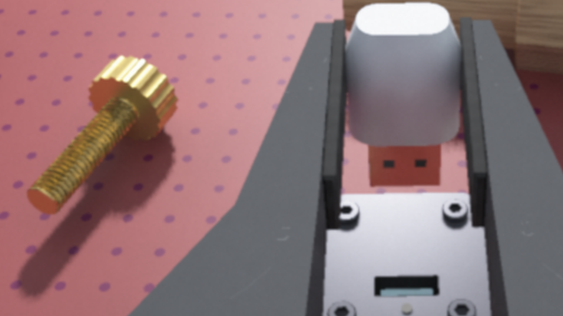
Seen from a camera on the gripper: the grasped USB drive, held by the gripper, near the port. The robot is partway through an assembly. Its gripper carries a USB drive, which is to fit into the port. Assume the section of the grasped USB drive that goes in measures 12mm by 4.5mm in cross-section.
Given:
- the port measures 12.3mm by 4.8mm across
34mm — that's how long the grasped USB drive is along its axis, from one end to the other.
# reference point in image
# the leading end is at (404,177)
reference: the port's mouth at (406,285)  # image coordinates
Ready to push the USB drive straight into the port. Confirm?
Yes. It's lined up and straight, so slide it straight in.
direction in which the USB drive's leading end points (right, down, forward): [0.00, 0.80, 0.59]
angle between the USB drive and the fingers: 90.0 deg
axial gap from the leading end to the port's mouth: 29.1 mm
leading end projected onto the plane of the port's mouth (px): (406,285)
